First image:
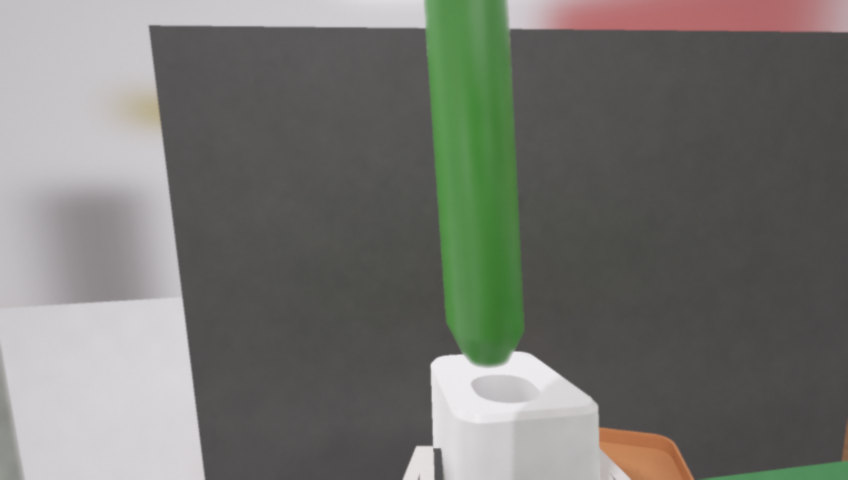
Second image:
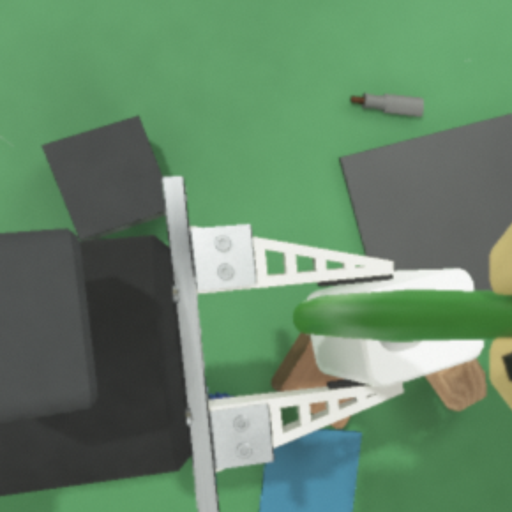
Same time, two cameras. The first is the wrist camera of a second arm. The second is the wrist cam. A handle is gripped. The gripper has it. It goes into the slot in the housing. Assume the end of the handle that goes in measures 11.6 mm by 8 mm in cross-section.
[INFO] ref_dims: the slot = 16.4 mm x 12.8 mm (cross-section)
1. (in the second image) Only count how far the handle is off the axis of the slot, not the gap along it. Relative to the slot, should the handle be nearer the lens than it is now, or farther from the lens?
Farther
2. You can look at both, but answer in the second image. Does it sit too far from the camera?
No.
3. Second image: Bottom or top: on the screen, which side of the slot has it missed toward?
top
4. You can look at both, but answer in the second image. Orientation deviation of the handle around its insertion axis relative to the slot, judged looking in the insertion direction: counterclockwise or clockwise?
counterclockwise
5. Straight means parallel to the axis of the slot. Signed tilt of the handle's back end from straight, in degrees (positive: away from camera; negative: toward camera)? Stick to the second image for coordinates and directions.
-7°
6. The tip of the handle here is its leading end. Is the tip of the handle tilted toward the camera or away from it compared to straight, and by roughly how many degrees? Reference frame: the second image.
Away from the camera, 7°
